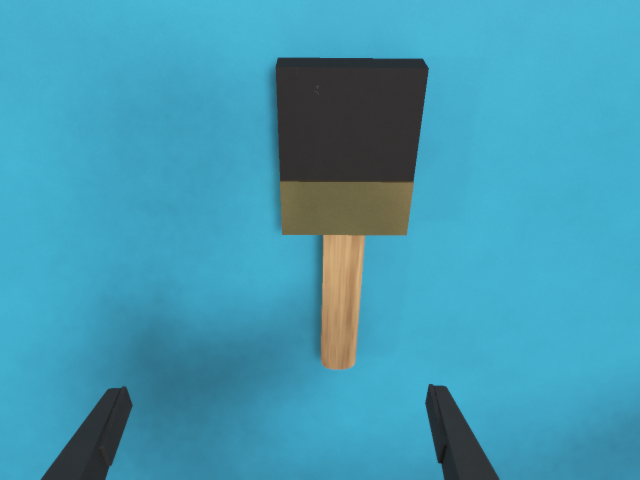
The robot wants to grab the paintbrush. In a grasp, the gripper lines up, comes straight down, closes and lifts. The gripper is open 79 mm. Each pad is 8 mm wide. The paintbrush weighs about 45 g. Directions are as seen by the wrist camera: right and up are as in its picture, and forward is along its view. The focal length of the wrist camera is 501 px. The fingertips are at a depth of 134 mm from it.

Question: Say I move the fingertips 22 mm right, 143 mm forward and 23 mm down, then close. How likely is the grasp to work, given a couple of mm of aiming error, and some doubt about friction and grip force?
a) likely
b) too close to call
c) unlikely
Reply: b
